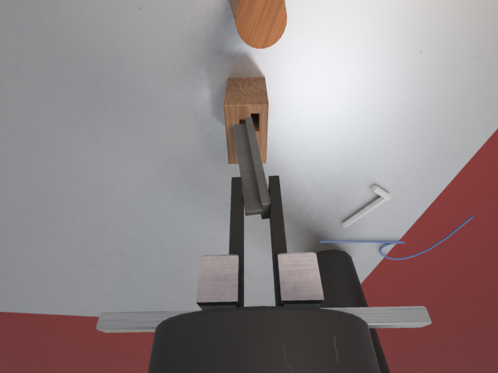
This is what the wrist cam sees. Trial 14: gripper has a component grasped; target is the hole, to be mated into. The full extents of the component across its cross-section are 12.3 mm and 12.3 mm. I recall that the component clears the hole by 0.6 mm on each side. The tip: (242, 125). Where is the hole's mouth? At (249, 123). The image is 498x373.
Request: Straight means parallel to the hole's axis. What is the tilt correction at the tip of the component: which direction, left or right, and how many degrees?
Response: Right, 6.4°

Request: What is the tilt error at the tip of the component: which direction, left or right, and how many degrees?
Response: Left, 6.4°

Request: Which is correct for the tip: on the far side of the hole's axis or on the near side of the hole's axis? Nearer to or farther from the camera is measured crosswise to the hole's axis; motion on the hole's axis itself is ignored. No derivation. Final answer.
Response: Near side

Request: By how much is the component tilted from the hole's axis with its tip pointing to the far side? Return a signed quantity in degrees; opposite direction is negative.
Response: -4.6
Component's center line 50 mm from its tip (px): (252, 177)
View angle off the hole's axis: 28.6°
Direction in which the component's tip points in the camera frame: [-0.11, -0.73, 0.68]
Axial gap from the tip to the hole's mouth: 6 mm
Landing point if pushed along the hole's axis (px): (243, 121)
